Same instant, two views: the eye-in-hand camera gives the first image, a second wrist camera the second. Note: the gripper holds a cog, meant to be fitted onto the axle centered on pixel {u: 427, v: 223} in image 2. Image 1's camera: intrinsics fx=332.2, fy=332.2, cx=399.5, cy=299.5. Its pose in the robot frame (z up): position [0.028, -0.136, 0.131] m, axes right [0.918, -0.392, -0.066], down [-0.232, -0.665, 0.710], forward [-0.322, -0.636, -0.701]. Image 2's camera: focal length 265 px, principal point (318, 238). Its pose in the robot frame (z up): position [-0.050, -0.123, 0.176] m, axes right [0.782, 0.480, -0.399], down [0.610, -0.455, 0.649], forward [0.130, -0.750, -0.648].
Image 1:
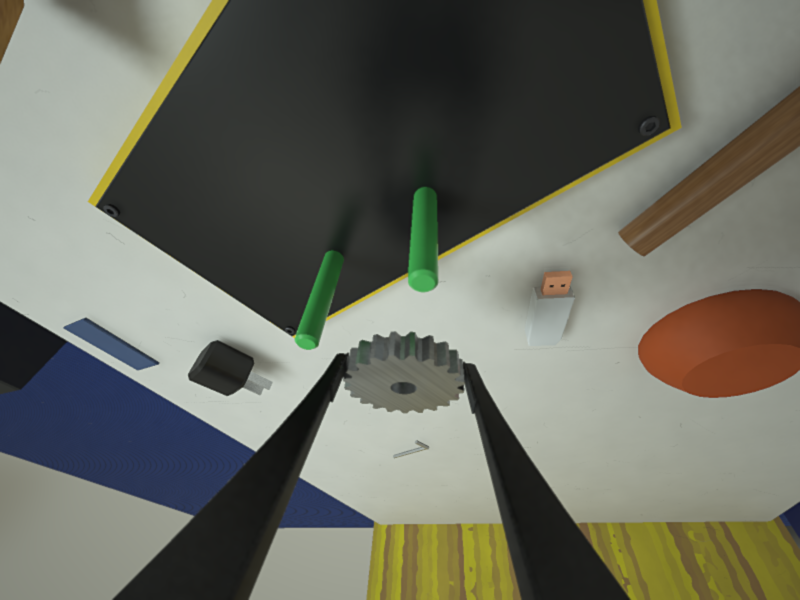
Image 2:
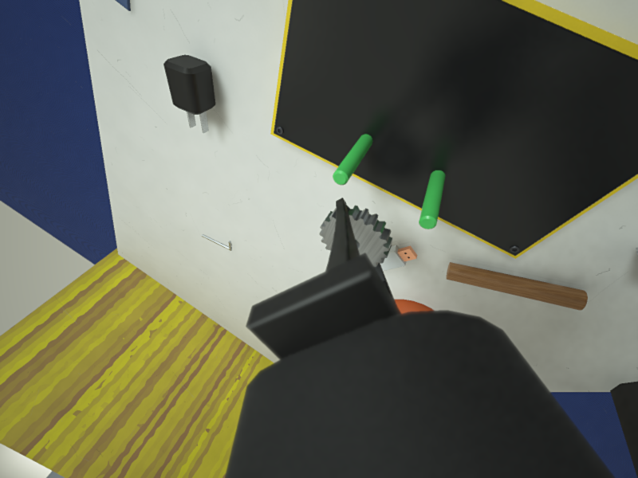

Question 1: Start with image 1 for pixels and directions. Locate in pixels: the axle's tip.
(423, 283)

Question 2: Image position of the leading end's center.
(404, 365)

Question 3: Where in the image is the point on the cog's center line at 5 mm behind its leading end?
(404, 378)

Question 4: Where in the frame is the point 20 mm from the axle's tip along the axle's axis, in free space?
(421, 341)

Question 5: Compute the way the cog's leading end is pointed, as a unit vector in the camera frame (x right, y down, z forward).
[0.05, -0.74, 0.67]

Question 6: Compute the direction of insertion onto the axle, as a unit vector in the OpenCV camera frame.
[0.07, -0.71, 0.70]

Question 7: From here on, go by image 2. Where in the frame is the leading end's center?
(357, 233)

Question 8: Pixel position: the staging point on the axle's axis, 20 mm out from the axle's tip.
(421, 250)

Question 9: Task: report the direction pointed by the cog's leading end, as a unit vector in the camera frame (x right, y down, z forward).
[0.42, -0.67, 0.61]

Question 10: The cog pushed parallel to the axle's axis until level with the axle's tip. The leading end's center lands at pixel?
(357, 232)

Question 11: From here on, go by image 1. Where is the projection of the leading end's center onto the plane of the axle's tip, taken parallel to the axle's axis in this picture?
(404, 362)

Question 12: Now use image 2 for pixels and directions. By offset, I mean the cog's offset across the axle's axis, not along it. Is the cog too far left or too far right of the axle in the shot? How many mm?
Left, 33.0 mm

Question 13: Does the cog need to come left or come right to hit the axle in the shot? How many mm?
Right, 33.0 mm

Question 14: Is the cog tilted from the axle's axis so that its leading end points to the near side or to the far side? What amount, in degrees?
Near side, 2°

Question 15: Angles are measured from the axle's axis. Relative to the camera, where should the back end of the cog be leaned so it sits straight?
Toward the camera

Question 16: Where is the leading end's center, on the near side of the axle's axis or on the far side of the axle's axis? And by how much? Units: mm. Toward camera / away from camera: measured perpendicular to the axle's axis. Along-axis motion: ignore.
Far side, 21.1 mm

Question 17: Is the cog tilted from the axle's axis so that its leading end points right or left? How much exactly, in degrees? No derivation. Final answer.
Right, 1°

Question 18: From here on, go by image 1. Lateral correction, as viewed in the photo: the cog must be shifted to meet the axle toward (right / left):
Right

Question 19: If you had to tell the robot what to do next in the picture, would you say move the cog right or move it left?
I'd say move it right.
